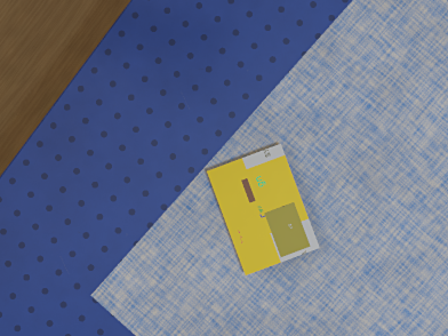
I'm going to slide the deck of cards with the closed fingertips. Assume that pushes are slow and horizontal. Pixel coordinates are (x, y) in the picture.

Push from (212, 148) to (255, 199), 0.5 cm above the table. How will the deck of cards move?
It slides along with almost no turn.
